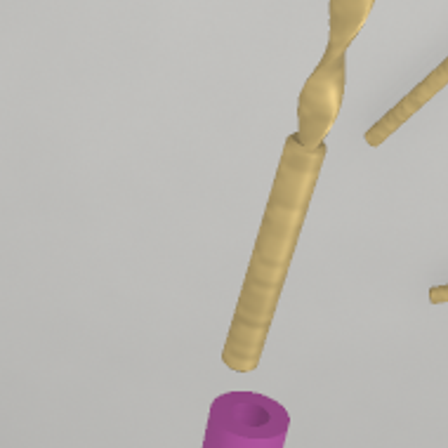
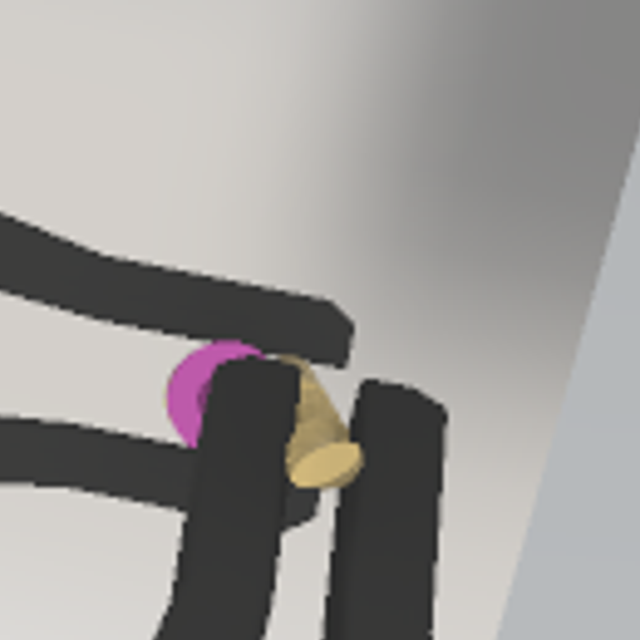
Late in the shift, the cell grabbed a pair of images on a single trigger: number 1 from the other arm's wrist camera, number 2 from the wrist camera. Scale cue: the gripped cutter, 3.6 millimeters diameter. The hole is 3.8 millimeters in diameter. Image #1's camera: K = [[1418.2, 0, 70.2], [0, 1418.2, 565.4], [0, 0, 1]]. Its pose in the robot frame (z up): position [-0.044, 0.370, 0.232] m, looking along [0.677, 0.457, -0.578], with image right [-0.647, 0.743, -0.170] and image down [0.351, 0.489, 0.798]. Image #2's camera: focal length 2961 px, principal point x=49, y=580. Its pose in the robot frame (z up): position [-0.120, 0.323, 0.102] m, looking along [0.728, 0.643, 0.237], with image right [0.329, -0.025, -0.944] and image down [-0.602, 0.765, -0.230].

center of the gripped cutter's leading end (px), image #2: x=287, y=383
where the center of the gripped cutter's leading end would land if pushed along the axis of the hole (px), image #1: x=232, y=390
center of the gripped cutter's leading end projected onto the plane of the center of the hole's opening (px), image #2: x=285, y=383
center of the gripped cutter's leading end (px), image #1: x=238, y=363
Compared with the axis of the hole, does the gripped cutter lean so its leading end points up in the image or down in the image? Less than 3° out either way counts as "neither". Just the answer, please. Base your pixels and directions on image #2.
up
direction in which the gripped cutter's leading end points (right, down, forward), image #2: [0.05, -0.14, 0.99]
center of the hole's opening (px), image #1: x=249, y=414
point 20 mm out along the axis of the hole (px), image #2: x=236, y=402
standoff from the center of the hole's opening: 3 mm
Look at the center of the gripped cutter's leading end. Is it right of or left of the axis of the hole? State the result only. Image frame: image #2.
right
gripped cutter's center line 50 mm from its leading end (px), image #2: x=324, y=462
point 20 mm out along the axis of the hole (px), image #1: x=293, y=224
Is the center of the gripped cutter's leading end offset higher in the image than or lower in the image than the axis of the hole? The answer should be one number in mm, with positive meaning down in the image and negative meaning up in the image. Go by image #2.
-1
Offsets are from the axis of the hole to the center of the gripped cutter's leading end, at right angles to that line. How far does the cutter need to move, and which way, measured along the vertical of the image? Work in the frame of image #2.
1 mm toward the bottom
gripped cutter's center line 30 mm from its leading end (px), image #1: x=332, y=60
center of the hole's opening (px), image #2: x=226, y=400
